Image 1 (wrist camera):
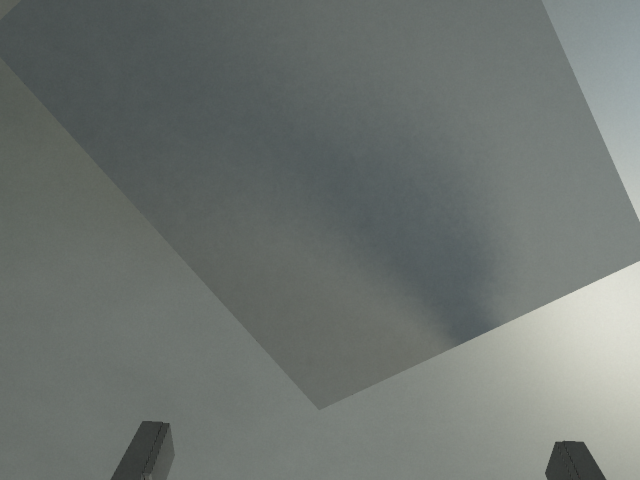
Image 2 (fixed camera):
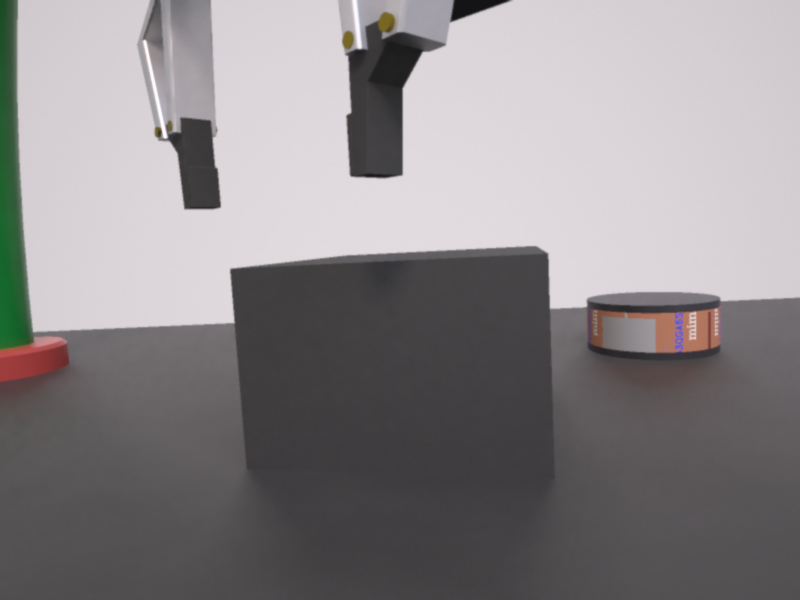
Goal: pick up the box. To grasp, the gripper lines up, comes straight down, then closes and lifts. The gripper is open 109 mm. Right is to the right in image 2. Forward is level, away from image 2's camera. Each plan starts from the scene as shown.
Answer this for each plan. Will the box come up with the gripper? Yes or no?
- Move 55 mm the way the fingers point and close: No
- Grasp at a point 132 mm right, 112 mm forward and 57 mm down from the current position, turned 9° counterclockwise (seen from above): No
